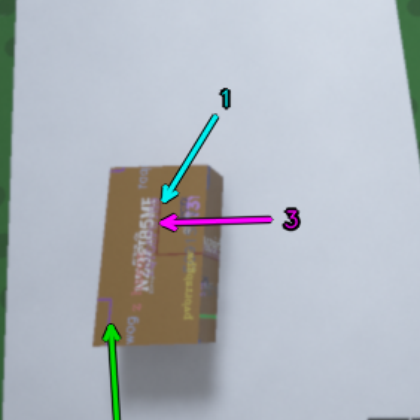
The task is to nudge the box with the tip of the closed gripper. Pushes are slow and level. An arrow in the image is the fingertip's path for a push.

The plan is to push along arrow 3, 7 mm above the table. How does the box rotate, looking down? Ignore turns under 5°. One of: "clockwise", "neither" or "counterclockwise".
counterclockwise
